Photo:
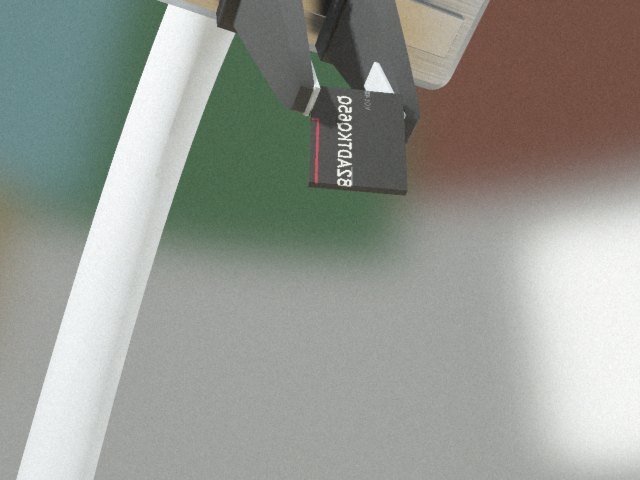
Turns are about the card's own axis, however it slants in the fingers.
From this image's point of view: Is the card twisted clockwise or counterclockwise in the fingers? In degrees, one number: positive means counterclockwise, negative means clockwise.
16
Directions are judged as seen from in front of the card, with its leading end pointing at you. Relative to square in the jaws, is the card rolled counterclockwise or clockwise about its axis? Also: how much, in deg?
Counterclockwise, 16 degrees
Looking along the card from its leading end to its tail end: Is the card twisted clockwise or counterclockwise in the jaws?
Counterclockwise
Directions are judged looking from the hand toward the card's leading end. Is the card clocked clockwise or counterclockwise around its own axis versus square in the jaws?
Clockwise
